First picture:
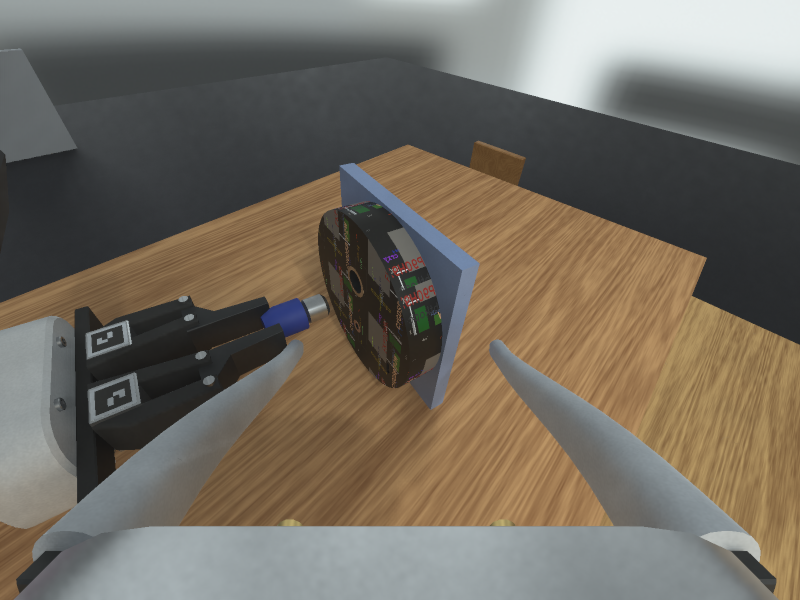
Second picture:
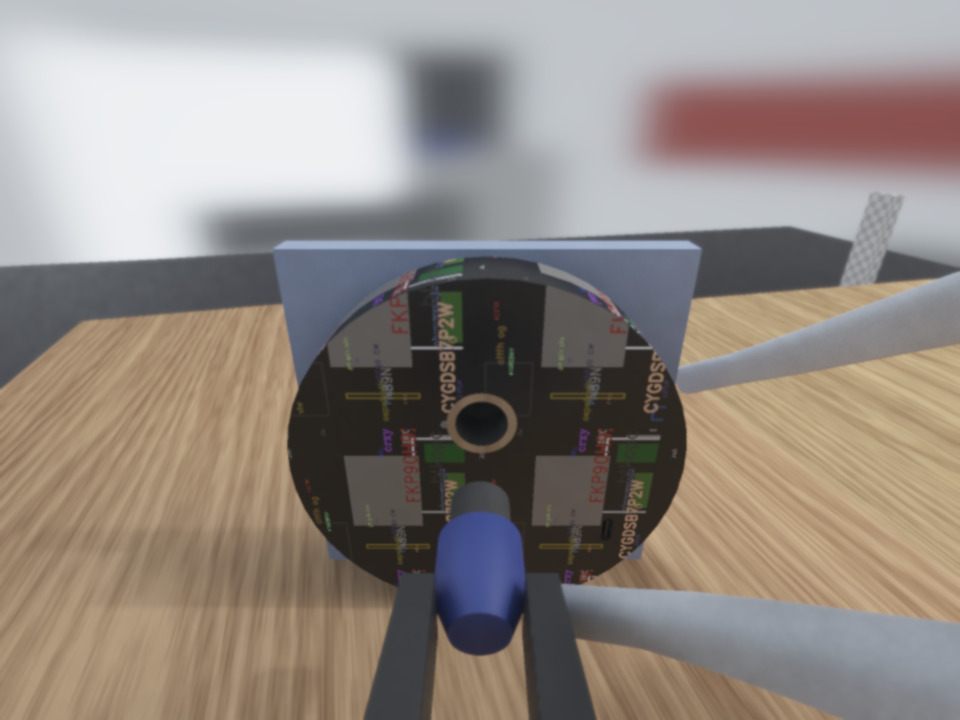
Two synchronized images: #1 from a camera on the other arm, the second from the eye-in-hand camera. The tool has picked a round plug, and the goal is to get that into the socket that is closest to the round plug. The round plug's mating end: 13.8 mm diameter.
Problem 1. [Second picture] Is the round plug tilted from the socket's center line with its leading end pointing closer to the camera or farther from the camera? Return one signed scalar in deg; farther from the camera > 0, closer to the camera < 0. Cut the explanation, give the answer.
0
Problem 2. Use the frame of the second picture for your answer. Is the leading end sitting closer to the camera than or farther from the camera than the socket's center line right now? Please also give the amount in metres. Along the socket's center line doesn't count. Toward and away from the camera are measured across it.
0.009 m farther
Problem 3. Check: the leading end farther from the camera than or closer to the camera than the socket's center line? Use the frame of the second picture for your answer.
Farther
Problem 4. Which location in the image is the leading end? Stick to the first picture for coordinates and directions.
(326,304)
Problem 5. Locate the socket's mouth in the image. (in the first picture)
(355,281)
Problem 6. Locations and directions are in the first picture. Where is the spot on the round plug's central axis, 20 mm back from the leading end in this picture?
(291,317)
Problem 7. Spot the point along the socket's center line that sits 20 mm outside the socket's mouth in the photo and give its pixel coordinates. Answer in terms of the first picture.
(322,293)
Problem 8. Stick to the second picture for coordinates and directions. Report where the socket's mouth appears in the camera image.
(481,424)
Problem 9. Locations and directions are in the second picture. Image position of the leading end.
(480,498)
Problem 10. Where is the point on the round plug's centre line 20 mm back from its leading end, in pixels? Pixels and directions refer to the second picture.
(480,566)
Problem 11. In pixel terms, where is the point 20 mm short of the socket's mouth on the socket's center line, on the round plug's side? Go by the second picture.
(482,472)
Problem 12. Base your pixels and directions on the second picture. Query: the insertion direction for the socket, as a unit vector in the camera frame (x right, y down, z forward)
[0.00, -0.44, 0.90]
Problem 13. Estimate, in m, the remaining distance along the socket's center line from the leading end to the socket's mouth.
0.018 m
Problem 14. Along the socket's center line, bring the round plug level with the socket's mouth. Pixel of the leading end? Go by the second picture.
(480,451)
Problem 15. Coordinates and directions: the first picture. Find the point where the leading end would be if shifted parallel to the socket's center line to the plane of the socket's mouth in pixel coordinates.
(355,293)
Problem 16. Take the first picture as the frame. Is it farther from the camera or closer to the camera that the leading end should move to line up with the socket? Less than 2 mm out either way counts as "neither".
Closer
